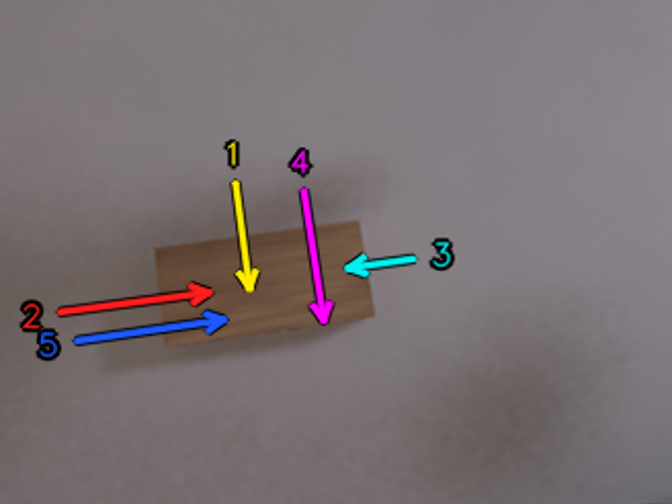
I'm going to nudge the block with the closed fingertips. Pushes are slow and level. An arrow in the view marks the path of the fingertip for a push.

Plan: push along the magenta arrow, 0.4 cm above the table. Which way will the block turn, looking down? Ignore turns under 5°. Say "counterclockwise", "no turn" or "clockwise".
clockwise
